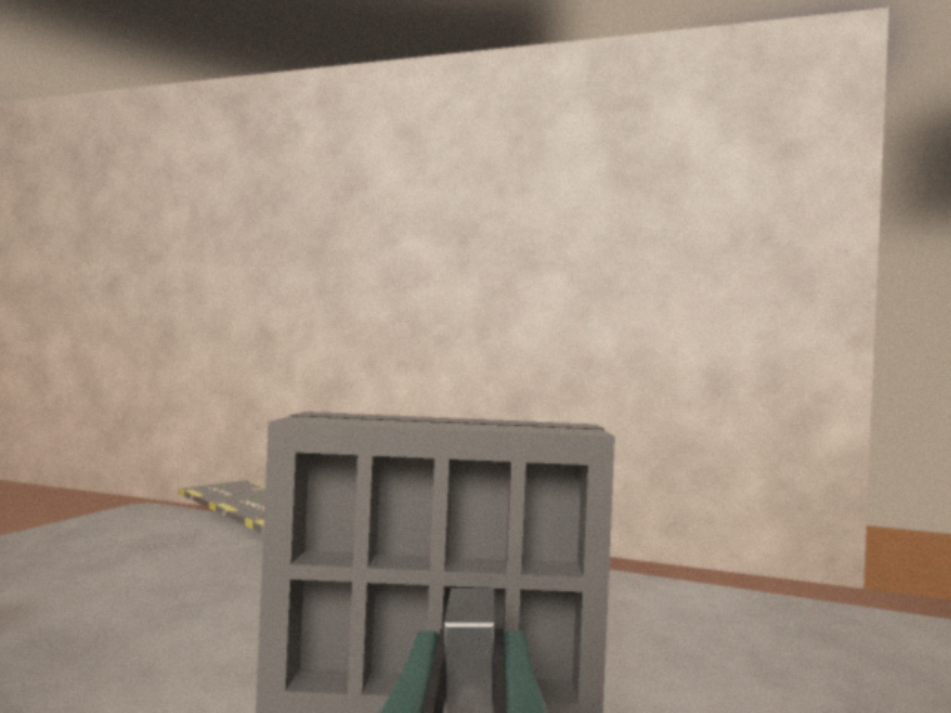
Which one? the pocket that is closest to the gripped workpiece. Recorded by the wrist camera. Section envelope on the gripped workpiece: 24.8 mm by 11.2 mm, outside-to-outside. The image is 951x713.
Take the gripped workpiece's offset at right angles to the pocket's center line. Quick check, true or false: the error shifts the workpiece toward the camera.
True
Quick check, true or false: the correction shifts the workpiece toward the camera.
False
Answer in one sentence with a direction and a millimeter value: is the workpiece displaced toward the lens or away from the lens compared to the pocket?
It is displaced 5.4 mm toward the lens.
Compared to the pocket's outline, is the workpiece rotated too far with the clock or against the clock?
against
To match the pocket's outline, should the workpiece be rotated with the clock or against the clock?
with
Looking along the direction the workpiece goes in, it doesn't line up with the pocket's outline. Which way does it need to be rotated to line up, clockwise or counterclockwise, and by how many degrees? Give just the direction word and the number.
clockwise 2
